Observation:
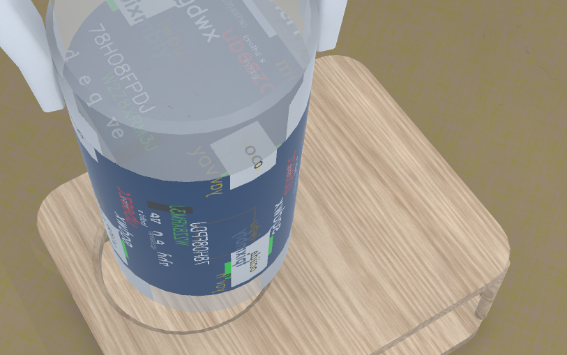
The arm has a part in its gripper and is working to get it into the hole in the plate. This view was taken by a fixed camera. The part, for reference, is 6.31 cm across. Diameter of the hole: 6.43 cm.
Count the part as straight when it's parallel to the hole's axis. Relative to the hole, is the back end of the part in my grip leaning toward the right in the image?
Yes
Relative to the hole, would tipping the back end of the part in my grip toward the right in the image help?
No
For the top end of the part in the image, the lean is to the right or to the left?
right
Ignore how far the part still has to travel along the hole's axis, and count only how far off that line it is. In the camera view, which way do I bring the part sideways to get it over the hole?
To the left
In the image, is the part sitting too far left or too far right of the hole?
Right
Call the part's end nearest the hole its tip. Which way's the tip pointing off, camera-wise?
Away from the camera.
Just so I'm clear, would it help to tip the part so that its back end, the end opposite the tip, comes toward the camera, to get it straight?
No
